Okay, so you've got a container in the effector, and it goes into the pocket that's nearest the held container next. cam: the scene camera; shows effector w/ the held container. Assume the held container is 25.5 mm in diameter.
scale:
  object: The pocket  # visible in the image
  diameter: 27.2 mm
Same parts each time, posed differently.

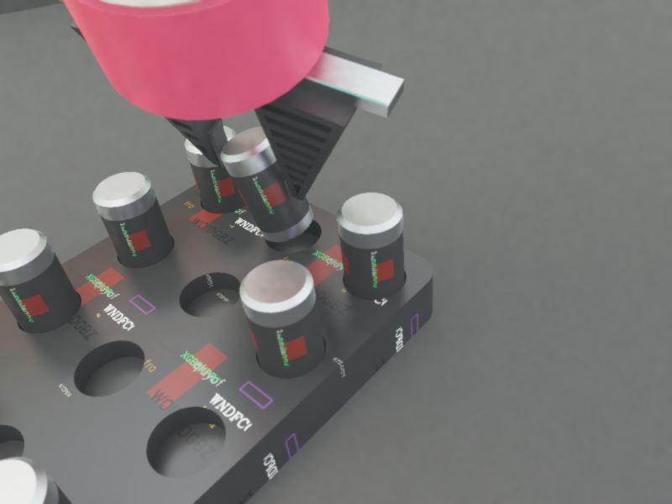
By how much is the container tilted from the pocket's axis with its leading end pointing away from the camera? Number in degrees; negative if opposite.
-5

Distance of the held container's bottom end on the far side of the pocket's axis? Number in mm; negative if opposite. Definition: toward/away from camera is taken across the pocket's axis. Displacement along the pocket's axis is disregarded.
-1.8
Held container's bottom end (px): (289, 226)
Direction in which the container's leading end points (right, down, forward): [0.34, 0.74, 0.58]

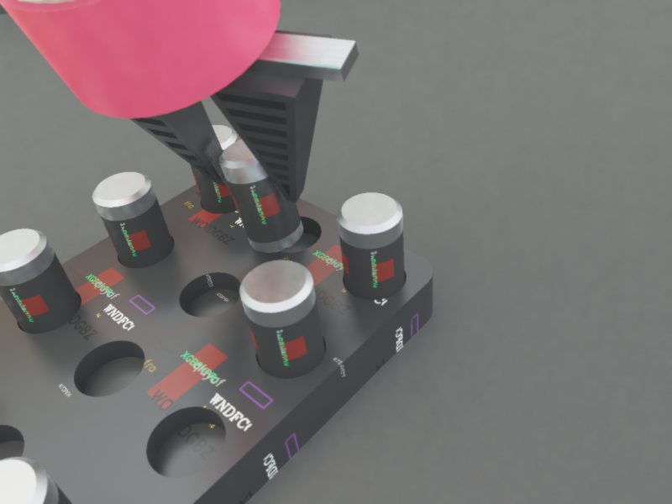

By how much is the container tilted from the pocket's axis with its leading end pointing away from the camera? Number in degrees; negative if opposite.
-5

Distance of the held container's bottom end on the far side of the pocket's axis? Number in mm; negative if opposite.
-4.8
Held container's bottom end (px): (277, 238)
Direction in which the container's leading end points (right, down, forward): [0.21, 0.78, 0.58]

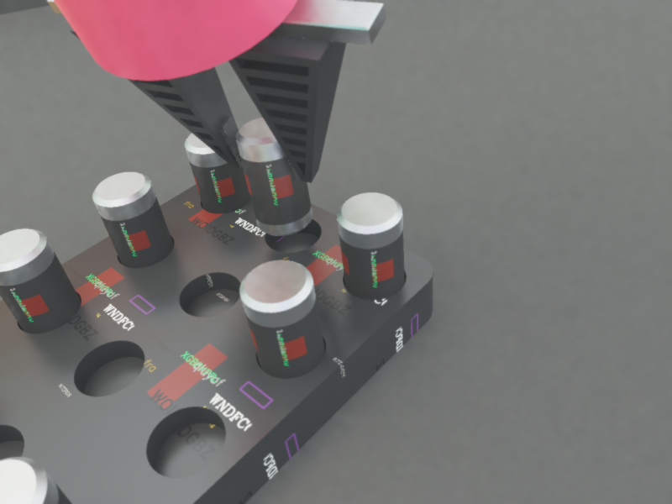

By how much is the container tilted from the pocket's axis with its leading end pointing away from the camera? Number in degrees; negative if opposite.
-6

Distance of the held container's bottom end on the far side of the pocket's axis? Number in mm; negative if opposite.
-4.4
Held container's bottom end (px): (285, 222)
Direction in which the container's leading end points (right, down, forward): [0.13, 0.81, 0.58]

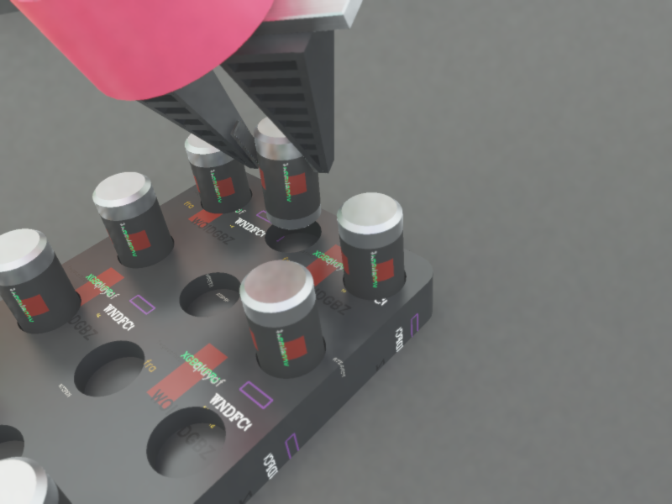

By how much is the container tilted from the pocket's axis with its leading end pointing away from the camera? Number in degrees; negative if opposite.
0

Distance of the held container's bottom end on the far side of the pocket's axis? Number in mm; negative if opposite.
2.5
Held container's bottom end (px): (294, 215)
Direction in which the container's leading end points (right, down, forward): [0.05, 0.76, 0.64]

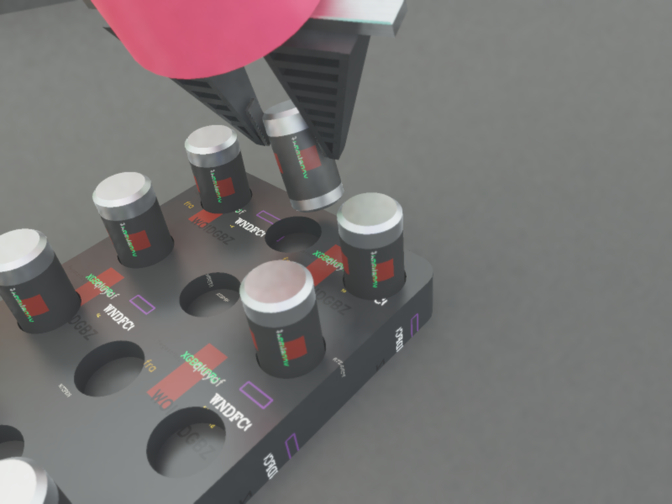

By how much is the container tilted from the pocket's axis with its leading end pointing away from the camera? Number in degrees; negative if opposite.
-15

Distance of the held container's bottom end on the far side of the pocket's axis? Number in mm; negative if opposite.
6.3
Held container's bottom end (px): (319, 202)
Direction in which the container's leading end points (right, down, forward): [0.27, 0.86, 0.43]

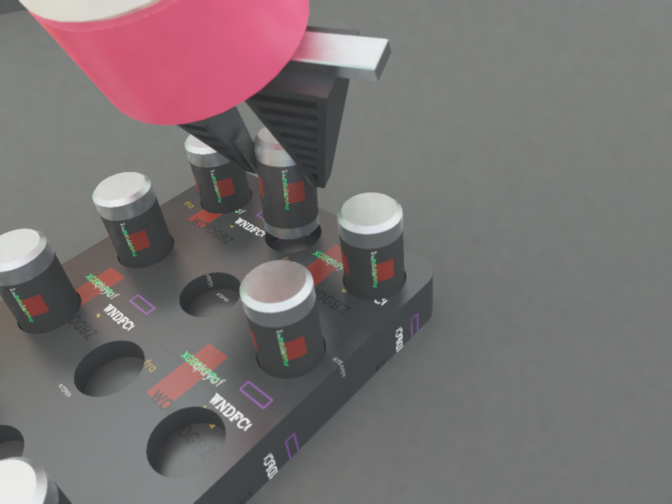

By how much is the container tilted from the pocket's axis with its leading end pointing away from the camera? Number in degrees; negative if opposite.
-5

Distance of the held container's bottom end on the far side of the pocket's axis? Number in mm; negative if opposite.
-0.5
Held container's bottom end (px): (291, 226)
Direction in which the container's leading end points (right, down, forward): [0.03, 0.82, 0.57]

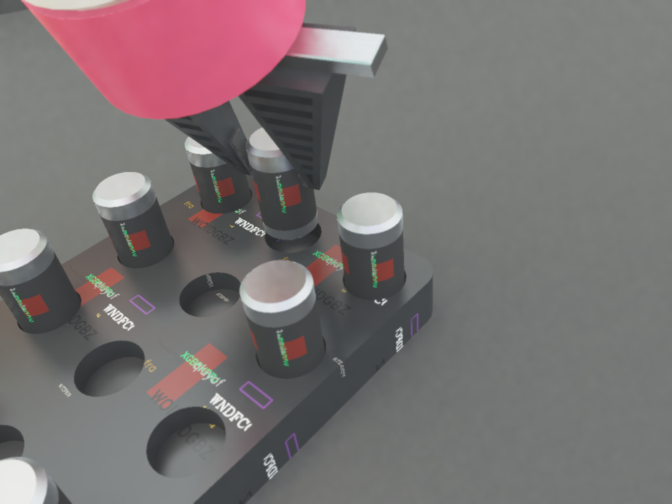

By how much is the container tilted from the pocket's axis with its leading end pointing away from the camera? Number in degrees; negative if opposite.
0

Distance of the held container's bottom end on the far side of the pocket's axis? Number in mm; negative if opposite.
0.0
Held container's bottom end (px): (291, 225)
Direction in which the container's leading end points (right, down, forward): [0.10, 0.75, 0.65]

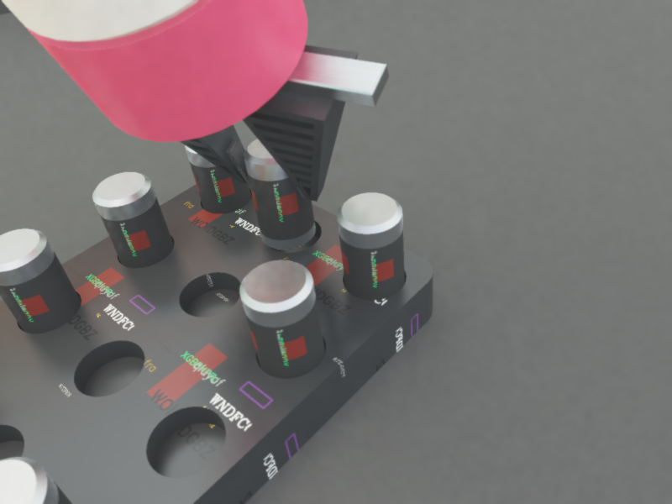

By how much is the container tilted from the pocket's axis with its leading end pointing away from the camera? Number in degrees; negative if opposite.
-3

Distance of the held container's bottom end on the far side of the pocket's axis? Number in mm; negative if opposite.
-2.6
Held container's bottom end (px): (289, 235)
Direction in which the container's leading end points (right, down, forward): [0.10, 0.79, 0.61]
